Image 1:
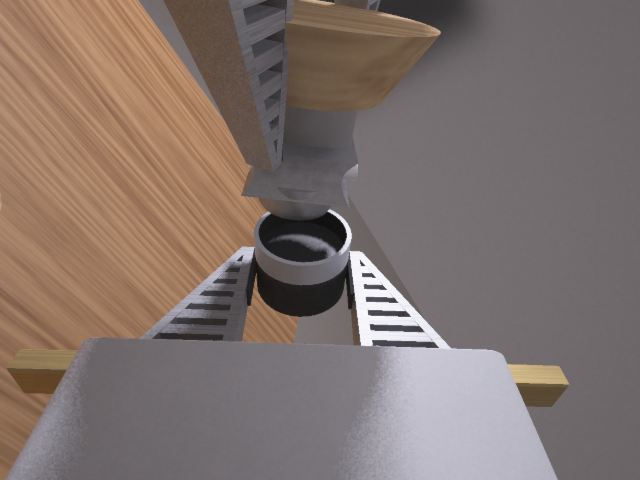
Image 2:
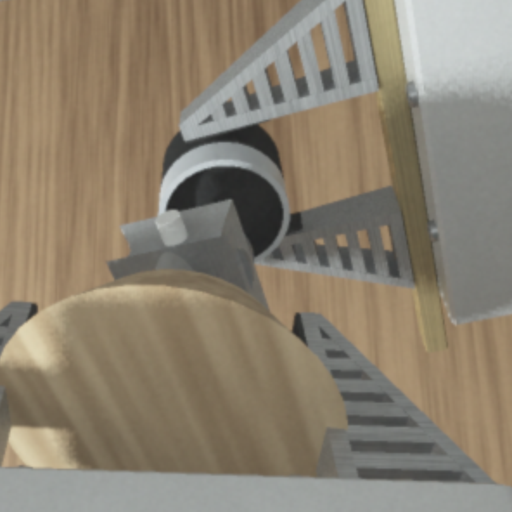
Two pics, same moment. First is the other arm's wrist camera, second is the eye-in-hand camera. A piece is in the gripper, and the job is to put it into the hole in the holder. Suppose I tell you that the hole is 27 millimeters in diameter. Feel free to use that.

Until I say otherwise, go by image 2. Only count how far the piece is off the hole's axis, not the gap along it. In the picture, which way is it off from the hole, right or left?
left
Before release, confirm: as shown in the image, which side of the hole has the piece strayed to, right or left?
Left
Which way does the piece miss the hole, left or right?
left
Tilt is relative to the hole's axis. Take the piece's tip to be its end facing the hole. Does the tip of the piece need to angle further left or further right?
Further left
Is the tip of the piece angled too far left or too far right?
Too far right
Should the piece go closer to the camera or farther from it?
Closer
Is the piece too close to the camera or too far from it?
Too far
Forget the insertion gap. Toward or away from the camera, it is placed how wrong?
Too far away from the camera
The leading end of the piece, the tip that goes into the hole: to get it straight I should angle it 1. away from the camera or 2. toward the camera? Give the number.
2
